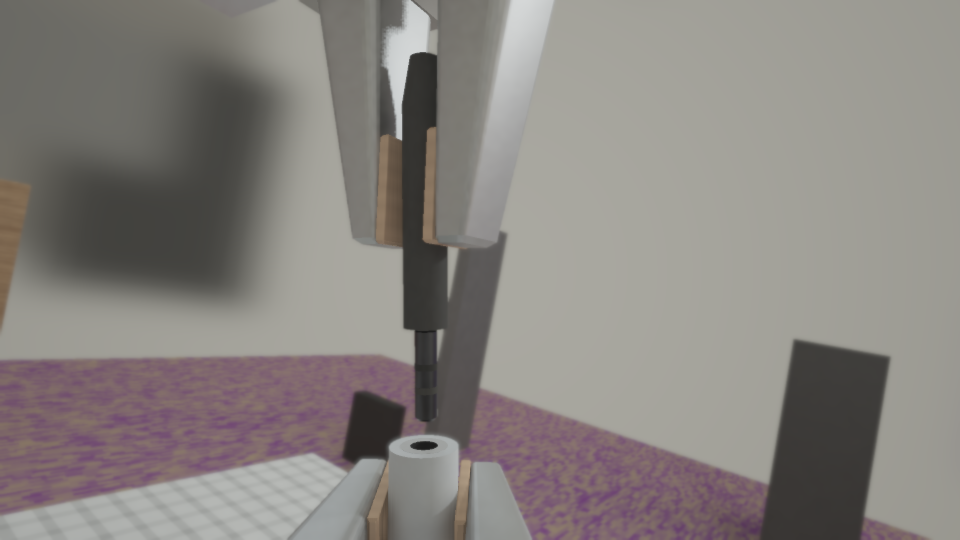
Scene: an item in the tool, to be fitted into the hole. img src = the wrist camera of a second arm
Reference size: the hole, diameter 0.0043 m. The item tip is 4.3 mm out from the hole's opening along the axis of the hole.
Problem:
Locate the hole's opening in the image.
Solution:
(424, 445)

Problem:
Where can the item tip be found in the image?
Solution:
(426, 419)

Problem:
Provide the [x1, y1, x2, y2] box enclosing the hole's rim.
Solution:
[410, 441, 438, 450]

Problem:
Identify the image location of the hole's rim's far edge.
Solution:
(424, 441)

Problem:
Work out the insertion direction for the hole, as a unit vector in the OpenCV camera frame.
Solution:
[-0.02, 1.00, -0.01]

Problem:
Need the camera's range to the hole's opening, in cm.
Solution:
8.3 cm

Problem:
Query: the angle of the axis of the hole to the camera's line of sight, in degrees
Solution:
71

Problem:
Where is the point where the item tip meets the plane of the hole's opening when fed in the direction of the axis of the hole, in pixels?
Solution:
(425, 448)

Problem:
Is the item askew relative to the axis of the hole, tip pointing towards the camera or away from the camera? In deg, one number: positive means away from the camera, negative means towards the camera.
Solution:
2

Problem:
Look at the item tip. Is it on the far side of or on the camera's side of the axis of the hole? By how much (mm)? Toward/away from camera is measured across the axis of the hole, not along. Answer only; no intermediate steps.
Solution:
1.1 mm to the camera's side

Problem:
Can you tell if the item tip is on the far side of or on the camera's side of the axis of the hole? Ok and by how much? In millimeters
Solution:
1.1 mm to the camera's side

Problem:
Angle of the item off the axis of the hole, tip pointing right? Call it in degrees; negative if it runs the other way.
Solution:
1

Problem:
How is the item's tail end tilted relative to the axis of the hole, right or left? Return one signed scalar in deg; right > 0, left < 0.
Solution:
-1
